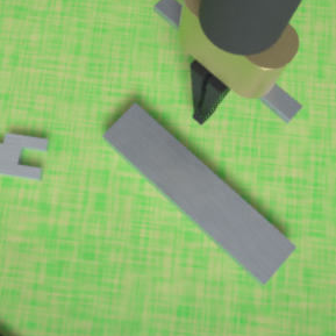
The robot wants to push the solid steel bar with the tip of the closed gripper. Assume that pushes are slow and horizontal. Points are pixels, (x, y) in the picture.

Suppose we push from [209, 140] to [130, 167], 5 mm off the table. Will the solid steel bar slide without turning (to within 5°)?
No.
